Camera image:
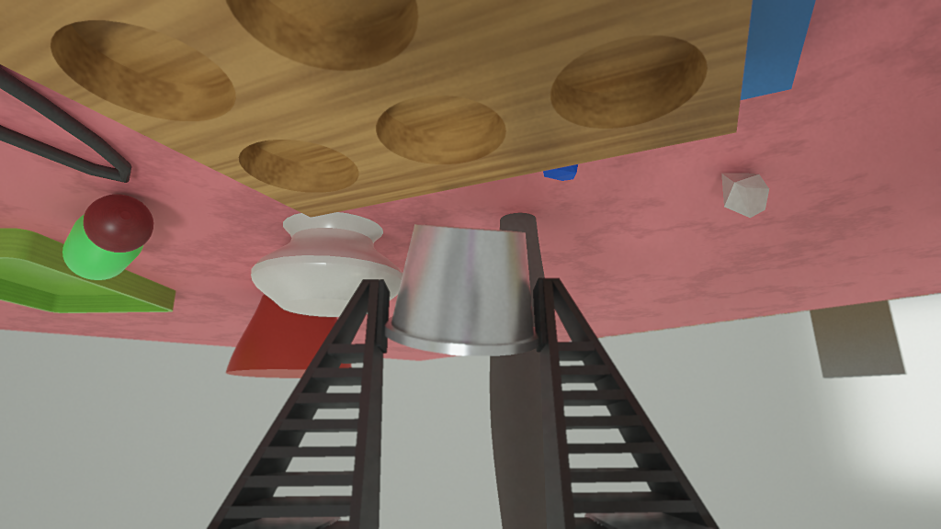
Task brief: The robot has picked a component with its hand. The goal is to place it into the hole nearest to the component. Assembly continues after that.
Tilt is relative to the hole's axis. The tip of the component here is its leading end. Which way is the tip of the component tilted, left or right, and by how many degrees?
Right, 4 degrees
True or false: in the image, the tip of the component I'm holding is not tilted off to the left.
True
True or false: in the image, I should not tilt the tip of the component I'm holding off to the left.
False
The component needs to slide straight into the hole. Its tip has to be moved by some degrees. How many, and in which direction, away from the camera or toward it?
21 degrees, away from the camera.
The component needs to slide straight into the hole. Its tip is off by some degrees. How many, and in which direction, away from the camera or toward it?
21 degrees, toward the camera.
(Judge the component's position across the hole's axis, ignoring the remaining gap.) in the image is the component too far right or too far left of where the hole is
too far right
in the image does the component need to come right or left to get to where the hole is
left
